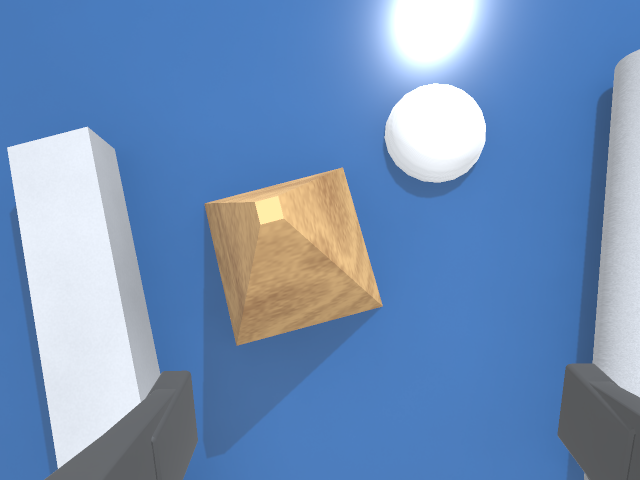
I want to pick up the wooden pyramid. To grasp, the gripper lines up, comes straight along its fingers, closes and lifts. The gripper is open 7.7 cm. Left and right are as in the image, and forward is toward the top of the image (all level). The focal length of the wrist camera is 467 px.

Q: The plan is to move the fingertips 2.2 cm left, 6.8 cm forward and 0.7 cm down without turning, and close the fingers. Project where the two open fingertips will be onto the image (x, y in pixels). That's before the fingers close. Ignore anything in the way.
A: (128, 121) and (433, 113)

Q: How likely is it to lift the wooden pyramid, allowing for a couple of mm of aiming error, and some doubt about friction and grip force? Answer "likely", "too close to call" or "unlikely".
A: unlikely
